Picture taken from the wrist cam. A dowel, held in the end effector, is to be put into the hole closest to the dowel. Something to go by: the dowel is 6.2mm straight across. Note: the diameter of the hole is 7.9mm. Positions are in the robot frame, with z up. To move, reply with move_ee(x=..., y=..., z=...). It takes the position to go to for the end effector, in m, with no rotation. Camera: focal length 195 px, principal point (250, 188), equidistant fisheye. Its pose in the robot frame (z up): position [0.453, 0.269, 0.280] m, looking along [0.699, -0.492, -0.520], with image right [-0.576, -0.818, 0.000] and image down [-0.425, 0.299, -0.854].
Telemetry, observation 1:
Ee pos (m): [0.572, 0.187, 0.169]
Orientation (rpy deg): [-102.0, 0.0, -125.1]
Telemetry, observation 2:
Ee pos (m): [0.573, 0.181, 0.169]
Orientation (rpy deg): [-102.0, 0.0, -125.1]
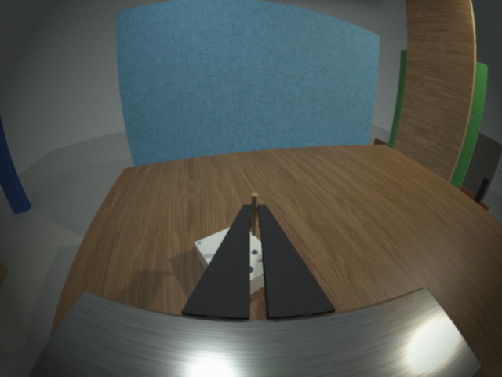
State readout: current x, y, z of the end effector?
[0.573, 0.181, 0.169]

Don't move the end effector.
move_ee(x=0.573, y=0.181, z=0.169)

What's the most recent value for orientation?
[-102.0, 0.0, -125.1]

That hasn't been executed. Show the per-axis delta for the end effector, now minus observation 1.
[0.001, -0.006, 0.000]
